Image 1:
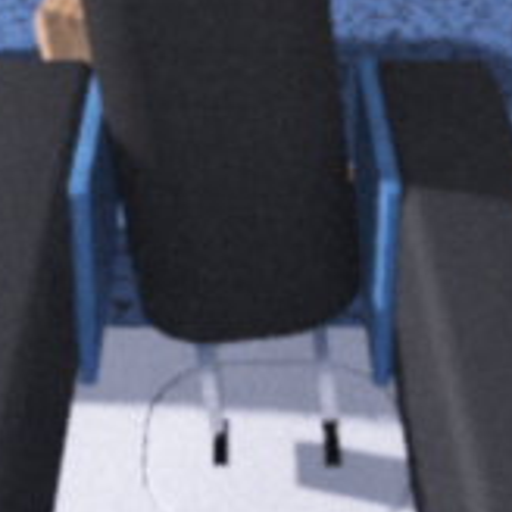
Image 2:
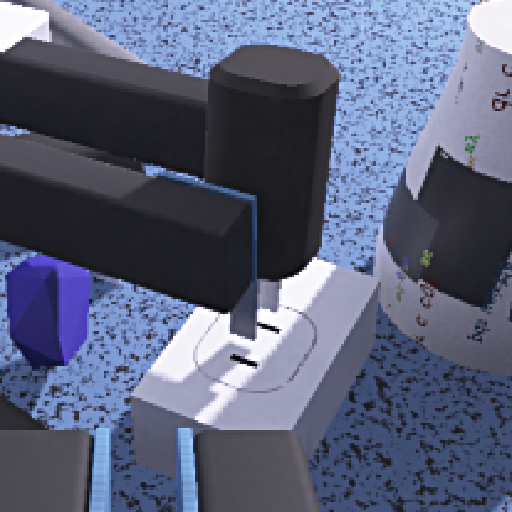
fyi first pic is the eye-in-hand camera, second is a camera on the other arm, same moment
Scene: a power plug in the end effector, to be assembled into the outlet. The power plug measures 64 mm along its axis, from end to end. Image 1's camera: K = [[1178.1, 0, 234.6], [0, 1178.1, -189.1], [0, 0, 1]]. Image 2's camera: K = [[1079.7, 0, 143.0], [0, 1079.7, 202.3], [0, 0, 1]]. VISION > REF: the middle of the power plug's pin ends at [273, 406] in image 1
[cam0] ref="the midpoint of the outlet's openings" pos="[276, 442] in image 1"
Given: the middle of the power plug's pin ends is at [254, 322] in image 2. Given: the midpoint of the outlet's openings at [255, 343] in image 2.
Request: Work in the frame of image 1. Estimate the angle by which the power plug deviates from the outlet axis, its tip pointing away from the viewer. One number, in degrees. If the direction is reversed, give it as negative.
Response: 1

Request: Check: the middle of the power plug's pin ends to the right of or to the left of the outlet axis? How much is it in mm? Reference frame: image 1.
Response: 0.4 mm left

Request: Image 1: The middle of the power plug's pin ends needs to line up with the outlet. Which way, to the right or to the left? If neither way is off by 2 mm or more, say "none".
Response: none

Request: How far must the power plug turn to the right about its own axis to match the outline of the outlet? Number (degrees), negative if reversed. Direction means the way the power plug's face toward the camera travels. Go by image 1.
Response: 0

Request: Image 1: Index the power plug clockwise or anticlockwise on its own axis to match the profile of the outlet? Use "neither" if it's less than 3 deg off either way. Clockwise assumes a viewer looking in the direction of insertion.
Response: neither

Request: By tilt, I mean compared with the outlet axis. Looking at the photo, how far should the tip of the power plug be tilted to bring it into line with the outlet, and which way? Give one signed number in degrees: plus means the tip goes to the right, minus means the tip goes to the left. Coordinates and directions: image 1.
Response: -8°

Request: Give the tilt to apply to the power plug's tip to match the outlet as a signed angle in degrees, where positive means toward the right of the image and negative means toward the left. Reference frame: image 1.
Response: -8°

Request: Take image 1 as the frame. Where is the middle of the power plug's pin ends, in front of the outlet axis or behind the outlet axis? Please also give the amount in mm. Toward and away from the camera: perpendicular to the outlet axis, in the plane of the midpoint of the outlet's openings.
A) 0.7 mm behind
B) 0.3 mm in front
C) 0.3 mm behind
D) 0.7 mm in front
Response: D

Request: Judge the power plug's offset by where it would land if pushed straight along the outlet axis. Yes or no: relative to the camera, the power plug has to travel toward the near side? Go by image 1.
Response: No
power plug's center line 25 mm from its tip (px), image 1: [244, 223]
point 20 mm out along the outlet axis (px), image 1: [278, 300]
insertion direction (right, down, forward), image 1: [0.00, 0.95, 0.32]
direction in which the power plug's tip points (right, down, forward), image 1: [0.13, 0.94, 0.32]
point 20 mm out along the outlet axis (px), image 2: [257, 278]
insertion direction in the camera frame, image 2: [0.05, 0.81, 0.59]
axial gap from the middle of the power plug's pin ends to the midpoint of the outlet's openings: 6.0 mm
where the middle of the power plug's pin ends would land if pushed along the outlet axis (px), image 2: [253, 341]
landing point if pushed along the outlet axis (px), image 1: [273, 447]
